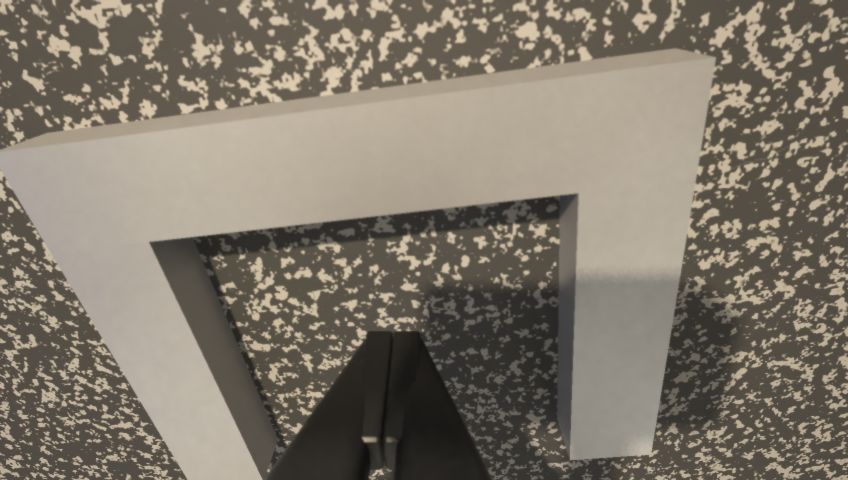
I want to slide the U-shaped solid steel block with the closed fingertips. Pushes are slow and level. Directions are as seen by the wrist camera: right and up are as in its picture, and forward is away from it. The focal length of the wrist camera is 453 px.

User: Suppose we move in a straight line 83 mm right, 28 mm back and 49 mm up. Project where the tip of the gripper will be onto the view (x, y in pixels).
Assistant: (828, 114)

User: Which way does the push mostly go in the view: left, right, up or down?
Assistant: right

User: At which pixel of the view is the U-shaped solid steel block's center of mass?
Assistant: (375, 271)

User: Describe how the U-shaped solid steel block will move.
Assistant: It slides, and turns counterclockwise by about 15° (seen from above).
